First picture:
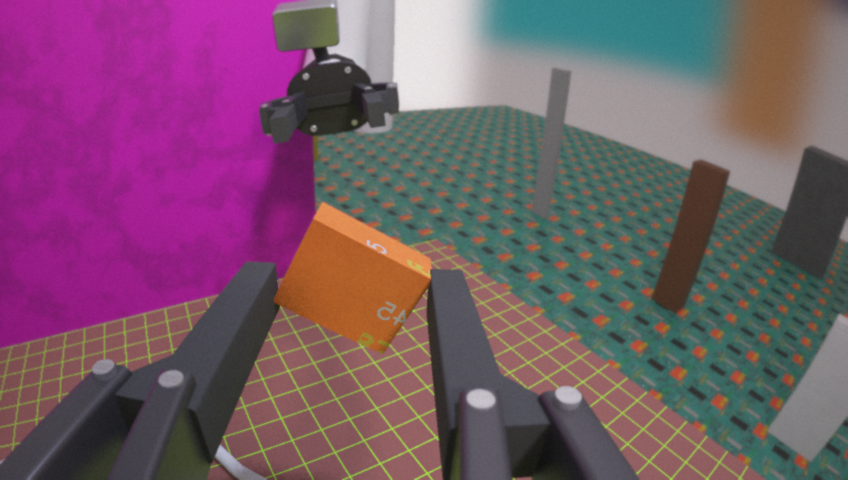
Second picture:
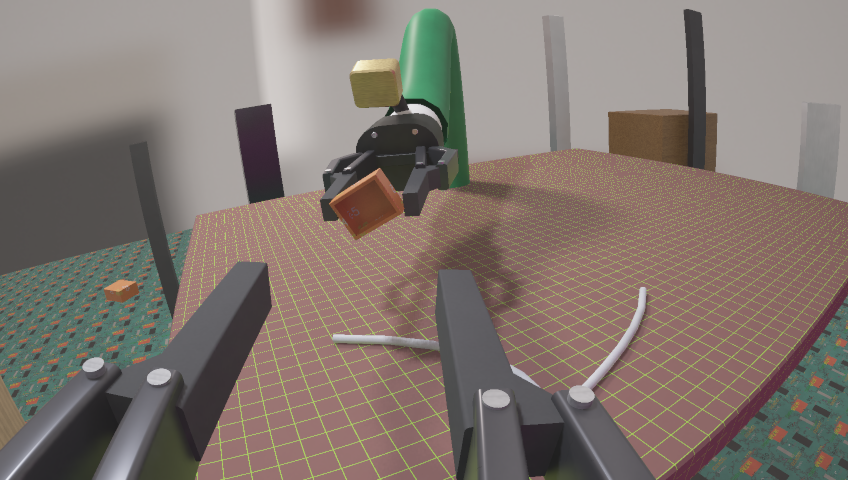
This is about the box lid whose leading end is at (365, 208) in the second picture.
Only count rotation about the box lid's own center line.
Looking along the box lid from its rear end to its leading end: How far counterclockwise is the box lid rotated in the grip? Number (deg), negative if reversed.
-27
